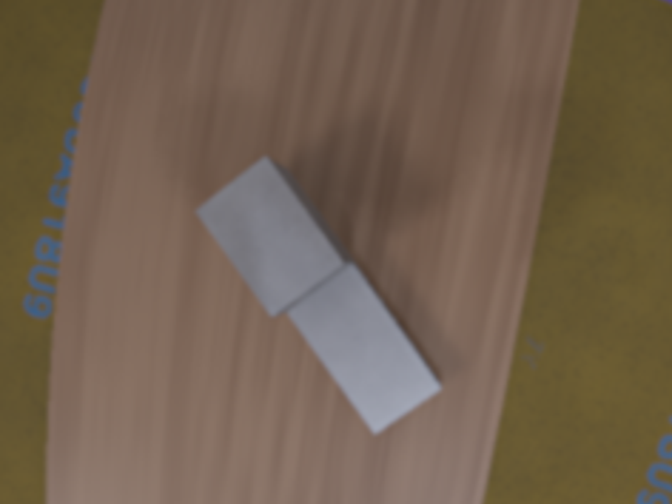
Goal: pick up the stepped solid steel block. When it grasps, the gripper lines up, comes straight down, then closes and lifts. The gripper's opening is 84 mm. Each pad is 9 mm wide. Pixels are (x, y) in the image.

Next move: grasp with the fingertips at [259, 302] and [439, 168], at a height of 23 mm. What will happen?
It's held firmly, and lifts cleanly.
